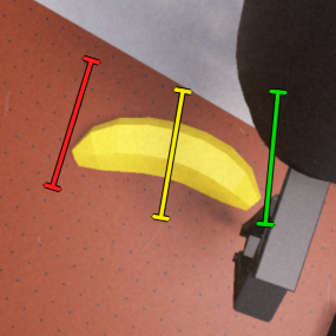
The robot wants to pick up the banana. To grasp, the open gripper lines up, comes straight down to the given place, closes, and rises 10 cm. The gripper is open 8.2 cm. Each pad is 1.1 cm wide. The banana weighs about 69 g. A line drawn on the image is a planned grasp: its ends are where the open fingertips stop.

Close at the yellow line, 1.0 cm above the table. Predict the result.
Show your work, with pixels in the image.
Open fingertips: (160, 217) and (182, 90)
Way in: clear.
The fingers overlap it by 2.1 cm from their tips.
Width at the pads: 3.5 cm
Once gripped, the pads press on it about 5° from head-on.
Weight: about 69 g
Center of mass: (169, 156), 0.4 cm horizontally from the middle of where it's gripped
The pads can hold that.
Answer: It's held firmly, and lifts cleanly.
